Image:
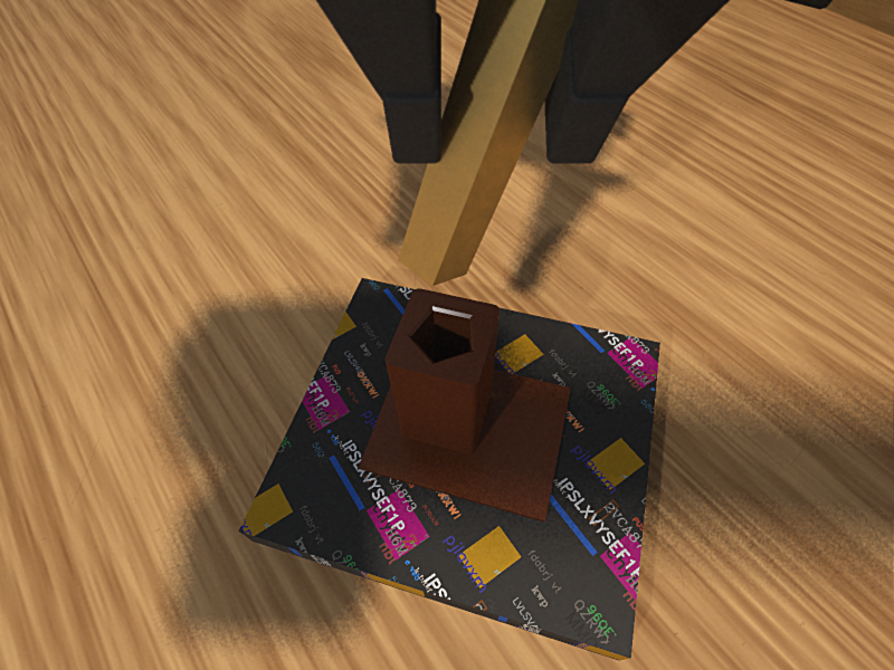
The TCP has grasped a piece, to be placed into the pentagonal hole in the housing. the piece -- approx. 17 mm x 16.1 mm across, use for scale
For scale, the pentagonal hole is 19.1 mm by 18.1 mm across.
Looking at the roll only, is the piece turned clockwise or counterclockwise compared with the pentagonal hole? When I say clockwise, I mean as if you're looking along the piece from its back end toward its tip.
counterclockwise

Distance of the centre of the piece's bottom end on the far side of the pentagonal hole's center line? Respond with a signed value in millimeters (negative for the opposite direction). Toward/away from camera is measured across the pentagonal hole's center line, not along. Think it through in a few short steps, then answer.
Tip at (432, 259), pentagonal hole at (443, 333)
Gap along the axis ≈ 37.7 mm
Pushed straight in, it lands at (437, 344)
Its miss has a component of 10.1 px to the near side
Scale that way ≈ 2.77 px/mm
Offset = 10.1 / 2.77 = 3.6 mm
=> -3.6

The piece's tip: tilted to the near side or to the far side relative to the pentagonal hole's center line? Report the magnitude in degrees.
near side, 6°

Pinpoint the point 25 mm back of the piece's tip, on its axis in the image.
(465, 173)

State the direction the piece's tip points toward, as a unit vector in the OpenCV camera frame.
[-0.28, 0.62, 0.73]

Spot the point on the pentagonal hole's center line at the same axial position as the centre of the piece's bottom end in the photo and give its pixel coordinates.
(439, 248)

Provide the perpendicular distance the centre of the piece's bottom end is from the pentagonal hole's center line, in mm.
4.1 mm
